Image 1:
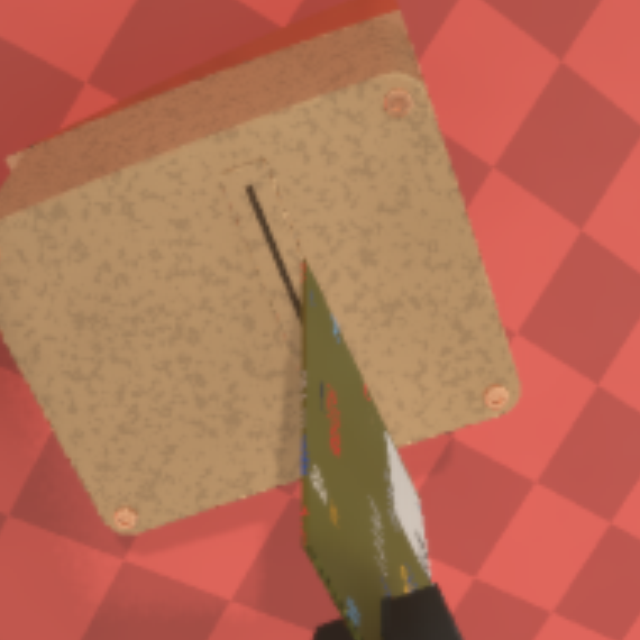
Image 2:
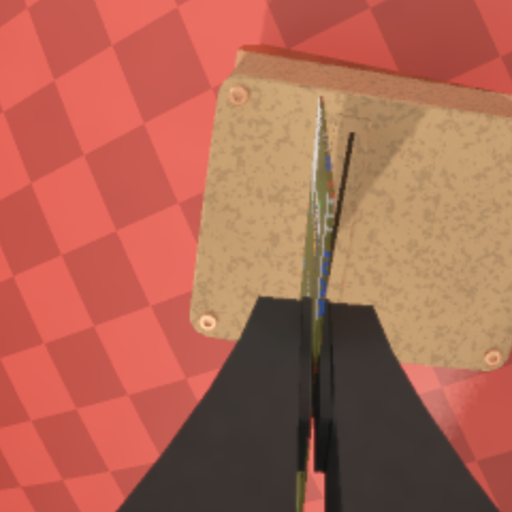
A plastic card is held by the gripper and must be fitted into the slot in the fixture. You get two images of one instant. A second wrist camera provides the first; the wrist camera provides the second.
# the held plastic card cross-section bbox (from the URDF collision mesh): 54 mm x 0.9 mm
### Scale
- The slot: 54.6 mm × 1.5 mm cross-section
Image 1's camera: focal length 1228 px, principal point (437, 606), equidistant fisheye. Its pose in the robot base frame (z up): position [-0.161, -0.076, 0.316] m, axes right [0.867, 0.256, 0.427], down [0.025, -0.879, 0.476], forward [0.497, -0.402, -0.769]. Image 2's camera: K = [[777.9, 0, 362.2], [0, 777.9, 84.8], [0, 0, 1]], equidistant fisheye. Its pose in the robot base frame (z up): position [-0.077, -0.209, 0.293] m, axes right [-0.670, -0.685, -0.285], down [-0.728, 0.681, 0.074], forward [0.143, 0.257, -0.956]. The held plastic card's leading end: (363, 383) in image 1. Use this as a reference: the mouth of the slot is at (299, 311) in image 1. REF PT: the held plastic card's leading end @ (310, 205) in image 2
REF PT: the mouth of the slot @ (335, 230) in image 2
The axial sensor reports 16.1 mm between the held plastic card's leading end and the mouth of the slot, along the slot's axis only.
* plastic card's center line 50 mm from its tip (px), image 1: (378, 539)
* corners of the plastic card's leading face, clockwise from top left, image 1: (304, 267), (309, 265), (416, 489), (411, 490)
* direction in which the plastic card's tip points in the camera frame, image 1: [-0.10, -0.62, 0.78]
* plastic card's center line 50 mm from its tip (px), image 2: (311, 284)
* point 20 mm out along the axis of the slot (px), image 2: (337, 257)
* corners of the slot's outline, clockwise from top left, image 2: (348, 135), (354, 135), (322, 319), (317, 318)
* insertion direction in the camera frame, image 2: [-0.07, -0.14, 0.99]
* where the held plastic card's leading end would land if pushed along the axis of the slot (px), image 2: (310, 187)
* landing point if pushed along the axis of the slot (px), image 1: (359, 345)

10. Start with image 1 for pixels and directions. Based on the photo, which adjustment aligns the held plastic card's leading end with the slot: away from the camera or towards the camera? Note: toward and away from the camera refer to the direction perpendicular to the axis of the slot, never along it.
towards

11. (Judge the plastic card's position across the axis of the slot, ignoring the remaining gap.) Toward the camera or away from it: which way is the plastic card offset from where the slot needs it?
Away

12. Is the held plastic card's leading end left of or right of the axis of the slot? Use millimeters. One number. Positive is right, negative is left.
11.3

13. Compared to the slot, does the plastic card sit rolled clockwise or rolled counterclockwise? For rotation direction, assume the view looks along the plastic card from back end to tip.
counterclockwise

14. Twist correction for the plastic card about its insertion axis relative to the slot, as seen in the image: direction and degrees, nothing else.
clockwise 4°
